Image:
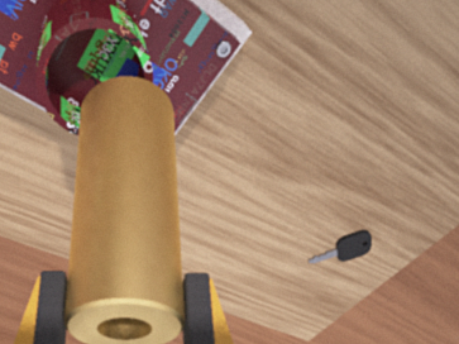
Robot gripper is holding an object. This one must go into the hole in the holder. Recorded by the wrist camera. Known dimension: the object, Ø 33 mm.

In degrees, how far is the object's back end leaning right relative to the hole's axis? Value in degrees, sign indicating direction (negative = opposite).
-8
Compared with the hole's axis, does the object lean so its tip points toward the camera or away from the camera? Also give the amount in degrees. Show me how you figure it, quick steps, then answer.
If it were straight, the object would be seen about 26° from end-on
It's seen about 41° from end-on
Its back end leans 41 - 26 = 15° away from the camera, so its tip points toward the camera
Answer: 15° toward
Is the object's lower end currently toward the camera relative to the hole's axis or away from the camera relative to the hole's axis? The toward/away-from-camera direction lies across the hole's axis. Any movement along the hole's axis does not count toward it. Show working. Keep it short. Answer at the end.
Tip at (127, 117), hole at (95, 83)
Gap along the axis ≈ 14.2 mm
Pushed straight in, it lands at (123, 100)
Its miss has a component of 20.8 px away from the camera
Scale that way ≈ 2.74 px/mm
Offset = 20.8 / 2.74 = 7.6 mm
Answer: away
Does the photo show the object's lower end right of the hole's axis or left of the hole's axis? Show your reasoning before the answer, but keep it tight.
Tip at (127, 117), hole at (95, 83)
Gap along the axis ≈ 14.2 mm
Pushed straight in, it lands at (123, 100)
Its miss has a component of 25.0 px right
Scale that way ≈ 2.71 px/mm
Offset = 25.0 / 2.71 = 9.2 mm
Answer: right
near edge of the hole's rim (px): (85, 29)
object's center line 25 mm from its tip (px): (126, 171)
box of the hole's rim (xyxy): [45, 28, 144, 130]
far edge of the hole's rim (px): (104, 129)
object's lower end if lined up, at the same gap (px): (97, 101)
